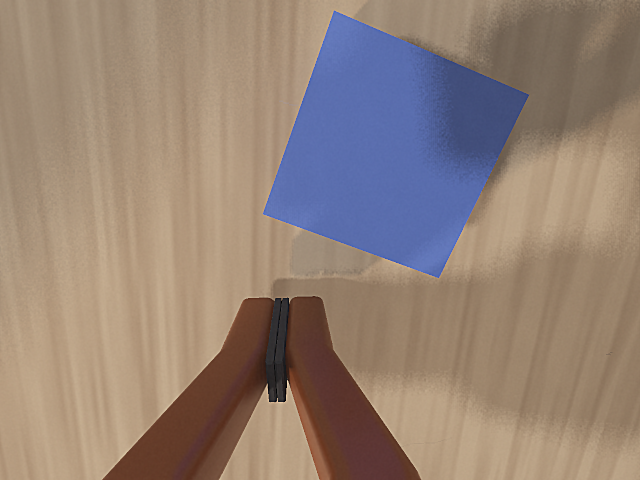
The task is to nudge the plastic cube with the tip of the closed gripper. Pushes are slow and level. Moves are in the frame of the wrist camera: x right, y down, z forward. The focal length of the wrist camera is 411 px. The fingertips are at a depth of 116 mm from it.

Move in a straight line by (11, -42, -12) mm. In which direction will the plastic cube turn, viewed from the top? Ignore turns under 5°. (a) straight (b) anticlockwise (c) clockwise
c
